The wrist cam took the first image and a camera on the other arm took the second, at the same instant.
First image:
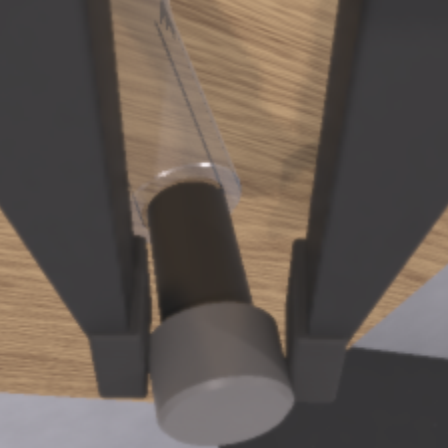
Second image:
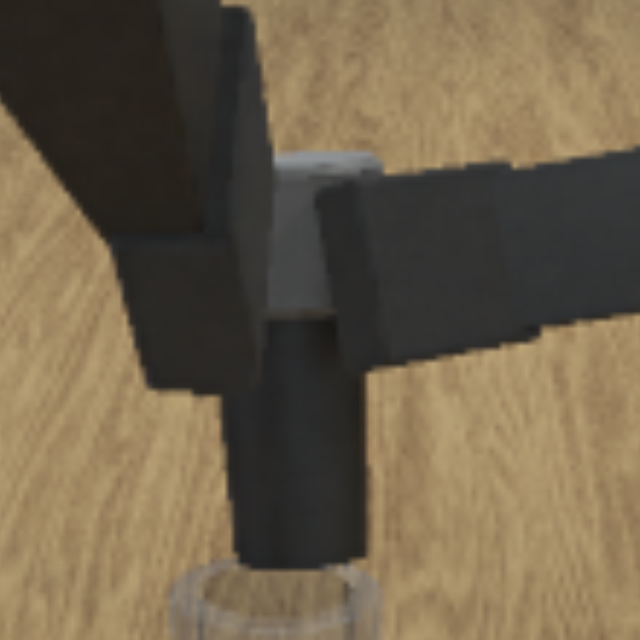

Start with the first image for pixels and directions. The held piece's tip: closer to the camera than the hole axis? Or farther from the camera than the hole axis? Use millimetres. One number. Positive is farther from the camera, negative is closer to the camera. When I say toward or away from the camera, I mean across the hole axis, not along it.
-4
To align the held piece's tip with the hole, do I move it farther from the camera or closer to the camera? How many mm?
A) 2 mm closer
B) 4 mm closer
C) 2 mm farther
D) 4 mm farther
D
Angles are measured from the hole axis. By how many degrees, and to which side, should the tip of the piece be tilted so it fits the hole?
8° to the left
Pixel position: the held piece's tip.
[187, 208]
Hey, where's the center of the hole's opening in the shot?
[183, 207]
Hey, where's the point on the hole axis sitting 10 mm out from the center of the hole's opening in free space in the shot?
[199, 251]
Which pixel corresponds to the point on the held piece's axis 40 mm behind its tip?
[225, 408]
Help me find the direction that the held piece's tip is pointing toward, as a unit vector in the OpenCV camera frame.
[-0.16, -0.87, 0.46]
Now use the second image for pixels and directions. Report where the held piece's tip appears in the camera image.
[302, 555]
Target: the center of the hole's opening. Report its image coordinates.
[275, 589]
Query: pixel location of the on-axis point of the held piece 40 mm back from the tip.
[278, 175]
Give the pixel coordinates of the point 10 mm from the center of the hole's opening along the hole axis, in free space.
[274, 499]
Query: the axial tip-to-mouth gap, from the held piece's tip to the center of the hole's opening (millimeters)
3 mm
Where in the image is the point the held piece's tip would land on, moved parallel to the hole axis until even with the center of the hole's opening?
[302, 582]
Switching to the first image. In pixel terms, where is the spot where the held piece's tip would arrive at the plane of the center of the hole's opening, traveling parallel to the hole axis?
[182, 195]
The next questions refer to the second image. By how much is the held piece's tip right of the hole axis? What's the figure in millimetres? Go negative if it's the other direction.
3
